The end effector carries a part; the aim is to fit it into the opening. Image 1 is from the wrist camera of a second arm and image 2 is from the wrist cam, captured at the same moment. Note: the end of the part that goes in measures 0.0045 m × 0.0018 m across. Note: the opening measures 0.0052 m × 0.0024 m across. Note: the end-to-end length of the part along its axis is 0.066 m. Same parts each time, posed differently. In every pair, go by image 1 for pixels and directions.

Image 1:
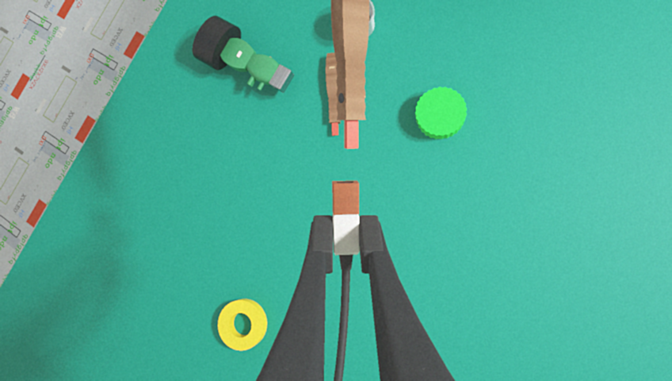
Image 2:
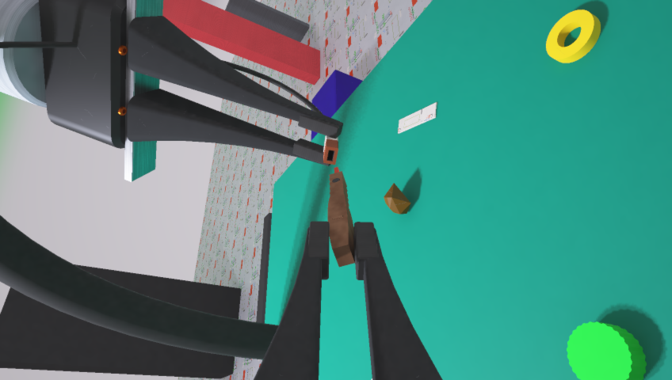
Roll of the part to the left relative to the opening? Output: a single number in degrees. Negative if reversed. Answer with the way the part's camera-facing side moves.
-27.6
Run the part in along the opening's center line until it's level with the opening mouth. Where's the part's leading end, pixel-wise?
(351, 180)
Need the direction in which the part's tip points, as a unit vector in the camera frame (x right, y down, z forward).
[0.02, 0.99, 0.14]

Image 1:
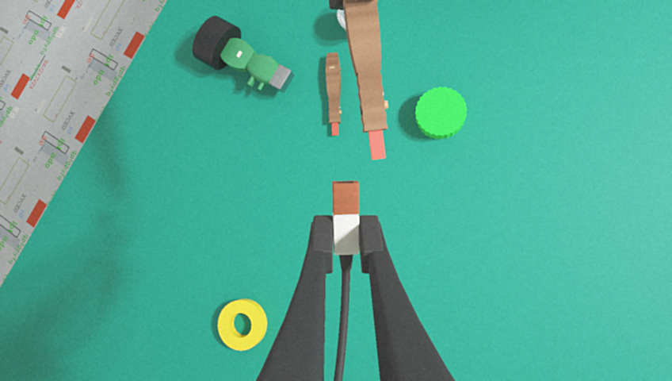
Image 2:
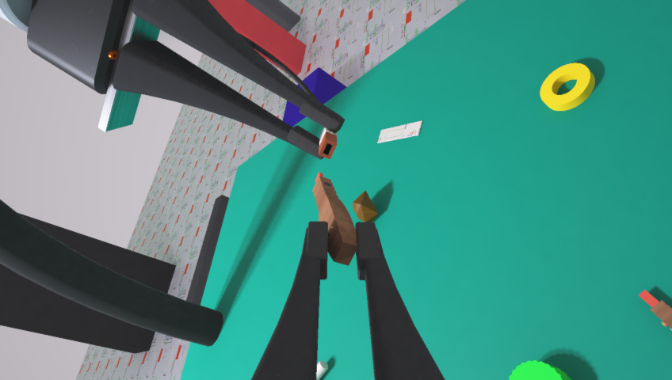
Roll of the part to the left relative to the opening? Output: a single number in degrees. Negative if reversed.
0.1
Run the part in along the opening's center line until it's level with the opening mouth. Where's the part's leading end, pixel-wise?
(378, 181)
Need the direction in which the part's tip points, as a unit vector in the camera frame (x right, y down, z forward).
[0.13, 0.99, 0.03]

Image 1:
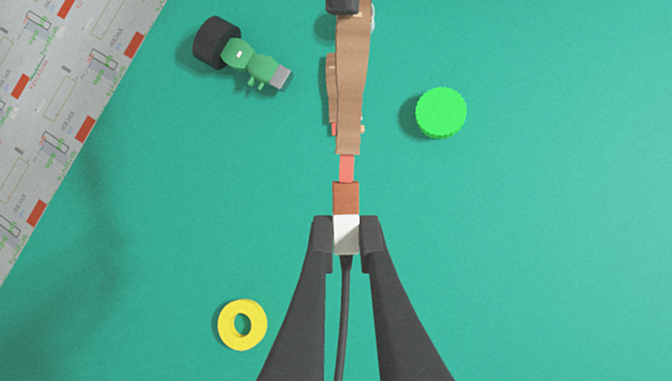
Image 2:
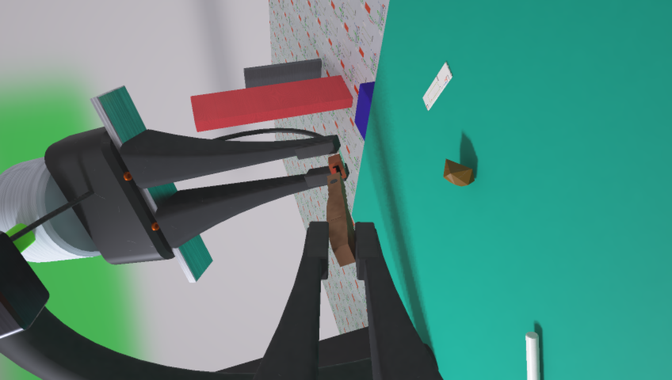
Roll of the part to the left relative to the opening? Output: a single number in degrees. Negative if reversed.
-0.9
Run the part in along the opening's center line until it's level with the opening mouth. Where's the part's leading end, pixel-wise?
(345, 182)
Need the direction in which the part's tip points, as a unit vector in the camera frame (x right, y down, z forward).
[-0.04, 0.98, 0.17]

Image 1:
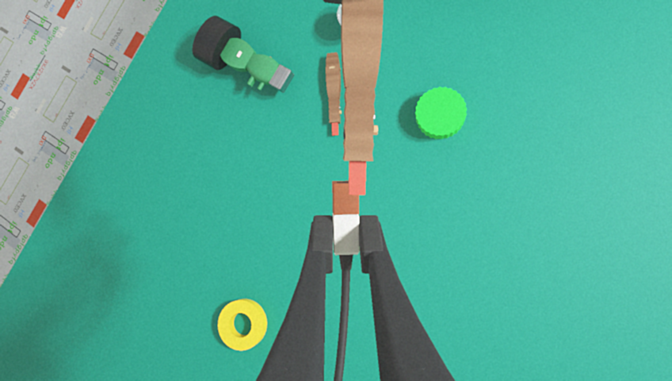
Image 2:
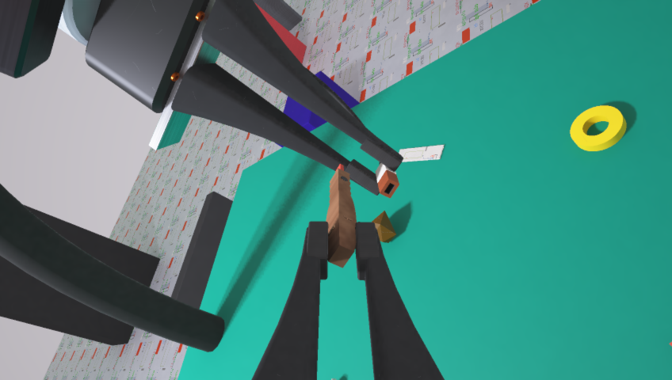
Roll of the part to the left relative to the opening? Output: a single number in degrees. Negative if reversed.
1.0
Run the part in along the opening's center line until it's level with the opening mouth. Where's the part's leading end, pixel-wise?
(356, 197)
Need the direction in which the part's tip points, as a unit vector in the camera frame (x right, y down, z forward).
[-0.02, 0.99, 0.15]

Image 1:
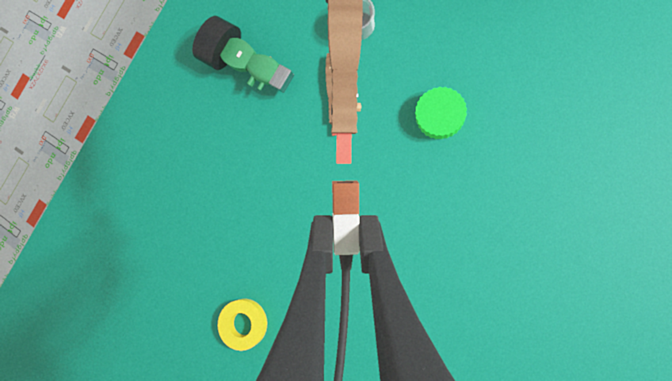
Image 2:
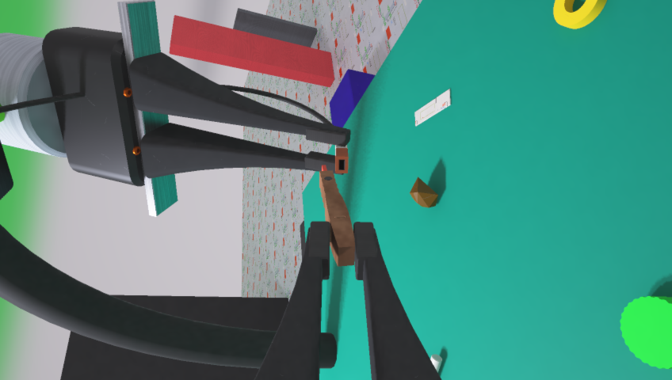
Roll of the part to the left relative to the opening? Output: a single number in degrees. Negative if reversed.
0.0
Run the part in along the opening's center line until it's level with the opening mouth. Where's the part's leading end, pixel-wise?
(344, 186)
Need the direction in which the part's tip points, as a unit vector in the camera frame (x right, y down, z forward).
[-0.01, 1.00, 0.03]

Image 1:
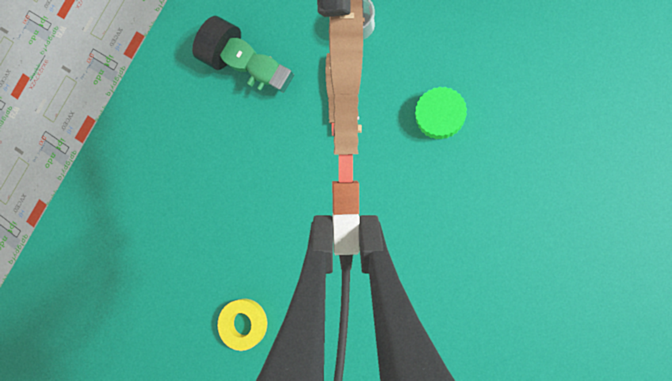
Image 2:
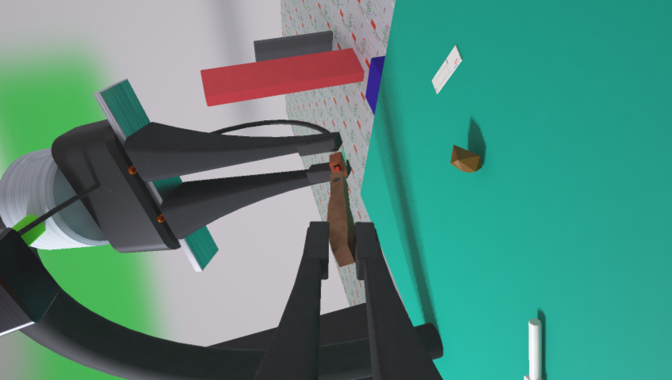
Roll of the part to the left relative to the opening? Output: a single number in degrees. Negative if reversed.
0.0
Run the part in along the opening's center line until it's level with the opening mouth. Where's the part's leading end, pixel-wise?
(345, 182)
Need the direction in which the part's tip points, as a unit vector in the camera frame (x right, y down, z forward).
[0.00, 0.99, 0.16]
